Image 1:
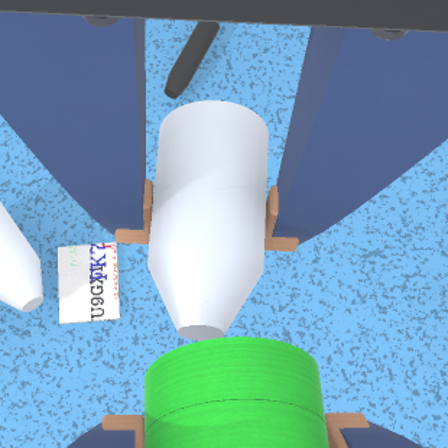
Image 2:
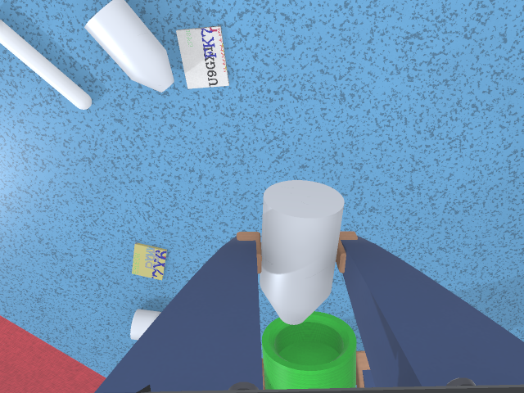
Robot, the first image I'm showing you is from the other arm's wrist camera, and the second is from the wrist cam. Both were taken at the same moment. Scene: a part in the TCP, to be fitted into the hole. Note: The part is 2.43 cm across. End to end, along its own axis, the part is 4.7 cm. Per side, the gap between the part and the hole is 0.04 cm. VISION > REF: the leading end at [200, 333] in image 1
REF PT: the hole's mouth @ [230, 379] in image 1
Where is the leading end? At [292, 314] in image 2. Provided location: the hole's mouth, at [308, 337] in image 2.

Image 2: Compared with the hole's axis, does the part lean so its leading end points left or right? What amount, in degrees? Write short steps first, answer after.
Leading end at [292, 314]
30 mm back along its center line: [299, 244]
If it were straight, that would be at [289, 237]
The difference has a component of 9.9 px right
At about 3.07 px/mm, that's 9.9 / 3.07 = 3.2 mm
Its back end leans asin(3.2 / 30) = 6° that way, so its leading end points left
=> 6 degrees left
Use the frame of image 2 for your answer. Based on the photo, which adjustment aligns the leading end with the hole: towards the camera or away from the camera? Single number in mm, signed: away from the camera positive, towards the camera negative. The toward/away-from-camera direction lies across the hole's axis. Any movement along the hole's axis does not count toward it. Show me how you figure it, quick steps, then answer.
Image 2: leading end at [292, 314], hole at [308, 337]
Image 1: leading end at [200, 333], hole at [230, 379]
Let g be the gap along the axis, d the offset away from image 2's camera, and s the offset to the right in image 2
s ≈ -5.4 mm
In image 2 it looks 7.6 mm out along the axis: 0.8 g + 0.6 d + 0.01 s = 7.6
In image 1 it looks 9.8 mm out along the axis: 0.9 g - 0.44 d - 0.01 s = 9.8
Solving: g = 10.3 mm, d = -1.0 mm
=> 1.0
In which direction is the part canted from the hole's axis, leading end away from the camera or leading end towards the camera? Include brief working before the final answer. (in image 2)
Leading end at [292, 314]
30 mm back along its center line: [299, 244]
If it were straight, that would be at [289, 237]
The difference has a component of 6.3 px towards the camera
At about 1.26 px/mm, that's 6.3 / 1.26 = 5.0 mm
Its back end leans asin(5.0 / 30) = 10° that way, so its leading end points away from the camera
=> Away
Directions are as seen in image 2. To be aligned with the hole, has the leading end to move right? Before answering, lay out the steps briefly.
Leading end at [292, 314], hole at [308, 337]
Gap along the axis ≈ 10.3 mm
Pushed straight in, it lands at [293, 339]
Its miss has a component of 15.1 px left
Scale that way ≈ 2.77 px/mm
Offset = 15.1 / 2.77 = 5.5 mm
=> Yes
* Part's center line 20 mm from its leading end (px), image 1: [206, 244]
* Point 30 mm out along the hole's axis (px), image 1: [222, 255]
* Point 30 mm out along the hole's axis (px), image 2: [306, 263]
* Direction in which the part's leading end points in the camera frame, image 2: [-0.04, 0.88, 0.47]
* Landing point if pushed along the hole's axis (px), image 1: [203, 378]
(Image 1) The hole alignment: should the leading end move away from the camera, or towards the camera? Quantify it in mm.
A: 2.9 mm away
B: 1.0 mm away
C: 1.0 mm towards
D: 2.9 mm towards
B
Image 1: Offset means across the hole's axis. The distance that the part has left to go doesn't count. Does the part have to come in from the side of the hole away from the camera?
No
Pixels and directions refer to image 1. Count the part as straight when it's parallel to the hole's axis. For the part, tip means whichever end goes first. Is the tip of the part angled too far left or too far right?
Too far left
